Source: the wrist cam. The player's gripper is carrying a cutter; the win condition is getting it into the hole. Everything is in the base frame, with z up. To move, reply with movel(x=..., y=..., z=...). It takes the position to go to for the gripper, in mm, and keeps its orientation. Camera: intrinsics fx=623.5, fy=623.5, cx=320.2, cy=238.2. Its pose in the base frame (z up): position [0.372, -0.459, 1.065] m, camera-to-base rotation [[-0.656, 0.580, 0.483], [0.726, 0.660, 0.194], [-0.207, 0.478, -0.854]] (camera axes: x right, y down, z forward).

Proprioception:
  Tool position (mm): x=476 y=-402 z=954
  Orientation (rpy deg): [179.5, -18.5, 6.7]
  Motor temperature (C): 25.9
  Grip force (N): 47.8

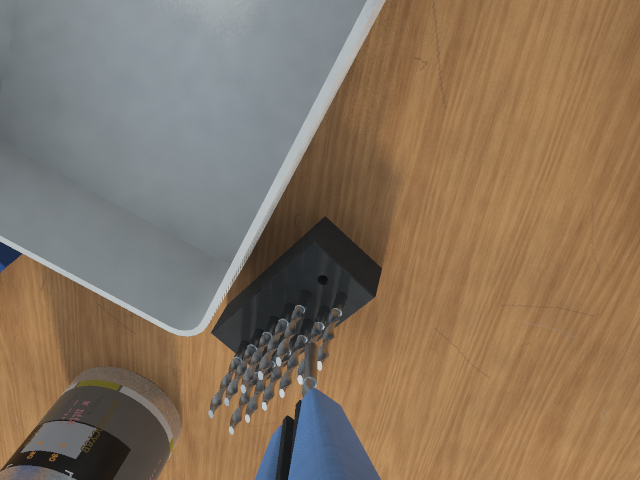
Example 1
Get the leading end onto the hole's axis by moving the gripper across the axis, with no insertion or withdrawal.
movel(x=480, y=-405, z=954)
